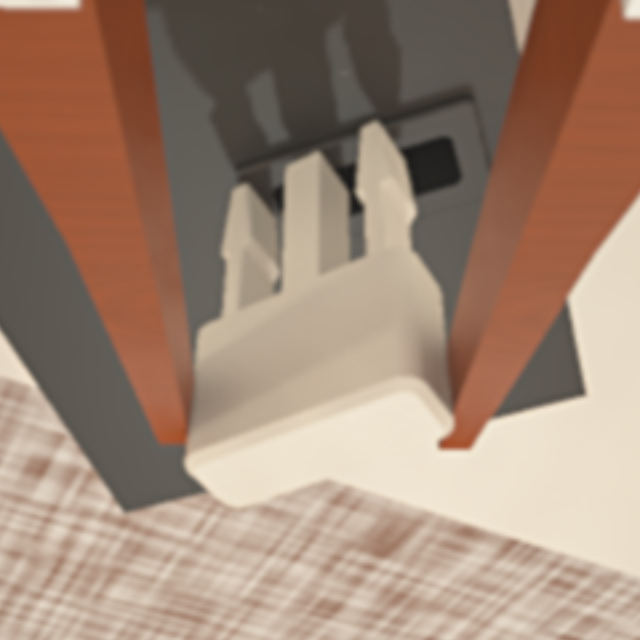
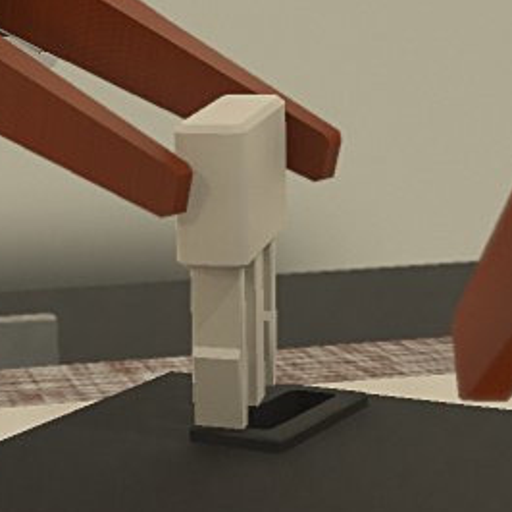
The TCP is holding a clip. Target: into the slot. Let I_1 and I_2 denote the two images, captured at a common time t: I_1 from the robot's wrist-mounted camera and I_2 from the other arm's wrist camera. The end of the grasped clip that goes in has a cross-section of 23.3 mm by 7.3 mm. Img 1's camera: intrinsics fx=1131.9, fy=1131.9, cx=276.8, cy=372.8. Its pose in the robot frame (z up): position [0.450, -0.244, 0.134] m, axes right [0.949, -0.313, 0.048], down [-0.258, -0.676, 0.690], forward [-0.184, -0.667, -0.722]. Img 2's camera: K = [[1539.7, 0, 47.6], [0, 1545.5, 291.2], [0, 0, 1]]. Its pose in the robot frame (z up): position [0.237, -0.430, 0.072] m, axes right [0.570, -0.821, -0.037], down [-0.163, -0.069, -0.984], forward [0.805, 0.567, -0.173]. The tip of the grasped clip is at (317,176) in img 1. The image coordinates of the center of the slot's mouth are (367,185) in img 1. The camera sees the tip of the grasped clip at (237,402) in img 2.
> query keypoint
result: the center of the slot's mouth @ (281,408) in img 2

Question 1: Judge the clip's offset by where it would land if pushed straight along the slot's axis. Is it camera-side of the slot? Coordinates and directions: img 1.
Yes.
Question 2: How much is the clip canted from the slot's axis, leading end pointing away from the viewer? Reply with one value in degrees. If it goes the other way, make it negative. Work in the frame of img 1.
-3
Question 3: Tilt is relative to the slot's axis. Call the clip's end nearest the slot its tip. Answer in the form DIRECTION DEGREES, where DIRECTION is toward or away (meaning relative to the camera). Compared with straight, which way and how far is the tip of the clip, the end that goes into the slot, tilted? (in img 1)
toward 3
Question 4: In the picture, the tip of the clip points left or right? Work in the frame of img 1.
right
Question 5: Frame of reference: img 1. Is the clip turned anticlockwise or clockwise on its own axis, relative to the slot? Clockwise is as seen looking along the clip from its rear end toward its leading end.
anticlockwise
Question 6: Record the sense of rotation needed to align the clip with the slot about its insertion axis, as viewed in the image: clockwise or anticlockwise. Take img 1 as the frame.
clockwise
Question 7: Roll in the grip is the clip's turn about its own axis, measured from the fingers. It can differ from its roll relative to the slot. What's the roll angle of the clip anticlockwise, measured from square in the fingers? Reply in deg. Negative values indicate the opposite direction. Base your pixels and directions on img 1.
32
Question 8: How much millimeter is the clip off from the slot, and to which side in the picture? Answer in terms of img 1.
6 mm to the left
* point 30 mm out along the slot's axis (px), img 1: (396,341)
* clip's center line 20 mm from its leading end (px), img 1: (316,287)
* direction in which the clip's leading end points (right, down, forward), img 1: [0.03, -0.74, 0.67]
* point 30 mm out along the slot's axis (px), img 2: (279,210)
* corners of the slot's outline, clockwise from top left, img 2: (220,424), (292,389), (339,394), (269,430)
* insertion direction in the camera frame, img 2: [0.04, 0.98, 0.17]
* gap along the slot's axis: 2 mm
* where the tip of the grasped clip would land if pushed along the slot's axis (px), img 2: (237,413)
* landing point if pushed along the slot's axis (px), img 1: (316,169)
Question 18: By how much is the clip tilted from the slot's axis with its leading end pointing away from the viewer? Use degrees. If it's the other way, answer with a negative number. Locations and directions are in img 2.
6
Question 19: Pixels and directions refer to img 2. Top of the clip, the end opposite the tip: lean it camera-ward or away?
Away
